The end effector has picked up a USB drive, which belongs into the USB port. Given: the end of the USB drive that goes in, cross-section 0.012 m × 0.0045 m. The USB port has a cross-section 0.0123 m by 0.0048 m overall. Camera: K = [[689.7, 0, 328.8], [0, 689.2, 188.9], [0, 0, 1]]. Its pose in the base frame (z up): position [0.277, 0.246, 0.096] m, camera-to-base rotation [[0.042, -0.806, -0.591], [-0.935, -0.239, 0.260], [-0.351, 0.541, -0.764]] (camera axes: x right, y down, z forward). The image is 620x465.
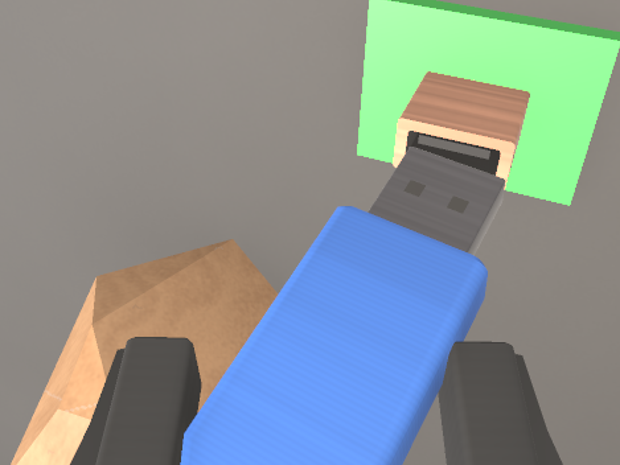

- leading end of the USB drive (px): (456, 172)
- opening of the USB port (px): (451, 155)
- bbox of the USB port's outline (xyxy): [404, 129, 501, 181]
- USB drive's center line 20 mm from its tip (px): (377, 308)
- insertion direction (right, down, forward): [0.35, -0.54, 0.76]
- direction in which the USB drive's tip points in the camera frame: [0.50, -0.72, 0.48]
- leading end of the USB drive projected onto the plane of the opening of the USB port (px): (471, 136)
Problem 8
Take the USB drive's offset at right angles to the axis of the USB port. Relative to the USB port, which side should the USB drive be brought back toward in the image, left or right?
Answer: Left
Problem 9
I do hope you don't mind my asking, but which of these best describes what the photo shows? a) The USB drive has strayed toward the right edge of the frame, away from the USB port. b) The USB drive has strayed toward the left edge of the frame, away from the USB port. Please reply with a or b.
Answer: a
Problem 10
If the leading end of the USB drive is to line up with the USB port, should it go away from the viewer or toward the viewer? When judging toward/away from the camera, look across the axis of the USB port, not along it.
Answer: away
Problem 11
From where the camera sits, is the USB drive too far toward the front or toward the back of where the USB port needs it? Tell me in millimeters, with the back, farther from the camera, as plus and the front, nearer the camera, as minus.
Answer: -4 mm
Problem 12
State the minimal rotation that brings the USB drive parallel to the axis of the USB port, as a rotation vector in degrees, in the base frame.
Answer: [10, 19, 0]
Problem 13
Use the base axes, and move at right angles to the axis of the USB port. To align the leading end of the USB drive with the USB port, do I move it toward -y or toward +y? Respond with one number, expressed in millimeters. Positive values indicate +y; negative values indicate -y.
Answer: 2
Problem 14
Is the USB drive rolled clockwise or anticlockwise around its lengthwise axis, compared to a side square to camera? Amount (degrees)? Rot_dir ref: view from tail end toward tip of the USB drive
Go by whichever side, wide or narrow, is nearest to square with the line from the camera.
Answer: anticlockwise, 16°
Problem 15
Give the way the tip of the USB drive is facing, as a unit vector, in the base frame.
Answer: [0.32, -0.17, -0.93]
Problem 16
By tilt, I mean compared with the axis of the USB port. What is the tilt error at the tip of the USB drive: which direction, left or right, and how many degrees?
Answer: Right, 6°
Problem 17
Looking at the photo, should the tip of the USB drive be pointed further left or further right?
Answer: It should be pointed further left.
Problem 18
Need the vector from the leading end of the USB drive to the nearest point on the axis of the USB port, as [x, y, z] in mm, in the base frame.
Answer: [-3.5, 2.1, 0.0]
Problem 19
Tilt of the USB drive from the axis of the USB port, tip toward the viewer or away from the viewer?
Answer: toward
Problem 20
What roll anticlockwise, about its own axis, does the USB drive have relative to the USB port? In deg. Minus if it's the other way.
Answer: 1
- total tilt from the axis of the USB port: 21°
